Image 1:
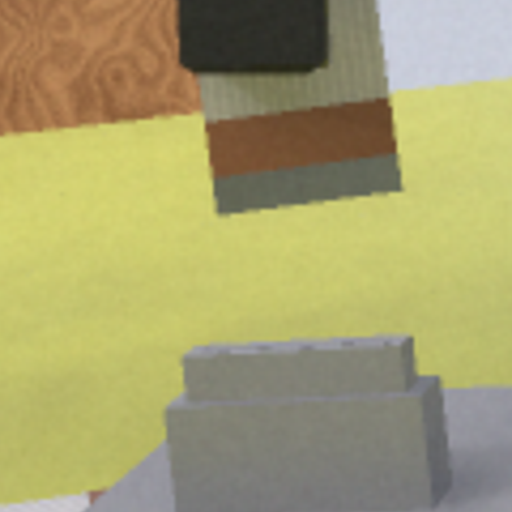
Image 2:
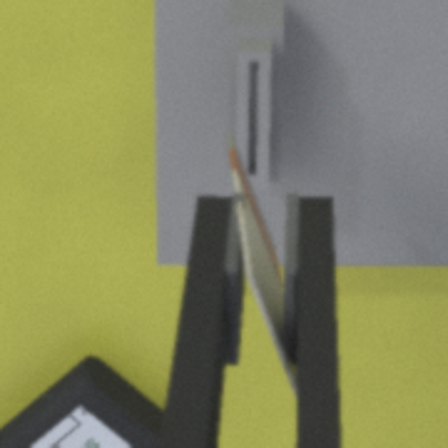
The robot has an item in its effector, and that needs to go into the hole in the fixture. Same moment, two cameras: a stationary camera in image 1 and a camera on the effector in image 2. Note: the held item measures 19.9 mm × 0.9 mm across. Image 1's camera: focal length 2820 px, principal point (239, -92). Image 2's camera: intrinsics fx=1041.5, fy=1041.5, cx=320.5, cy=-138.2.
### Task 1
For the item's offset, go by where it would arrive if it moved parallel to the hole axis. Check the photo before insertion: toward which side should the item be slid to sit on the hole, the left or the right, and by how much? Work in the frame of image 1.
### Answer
The left, 3.2 mm
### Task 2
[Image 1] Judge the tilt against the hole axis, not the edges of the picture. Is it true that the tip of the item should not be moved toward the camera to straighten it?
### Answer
Yes
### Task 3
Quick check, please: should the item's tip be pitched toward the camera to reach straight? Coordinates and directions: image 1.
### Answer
No
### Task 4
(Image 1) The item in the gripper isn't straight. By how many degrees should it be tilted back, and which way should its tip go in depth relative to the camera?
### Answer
6.9°, tip away from the camera
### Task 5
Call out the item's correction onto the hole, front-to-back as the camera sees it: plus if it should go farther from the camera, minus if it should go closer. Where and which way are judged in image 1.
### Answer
+0.8 mm
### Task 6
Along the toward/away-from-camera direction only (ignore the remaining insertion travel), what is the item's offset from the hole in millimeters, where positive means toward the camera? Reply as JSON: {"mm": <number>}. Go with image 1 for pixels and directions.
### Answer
{"mm": 0.8}
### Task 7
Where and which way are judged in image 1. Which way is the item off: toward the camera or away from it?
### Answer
Toward the camera, 0.8 mm.
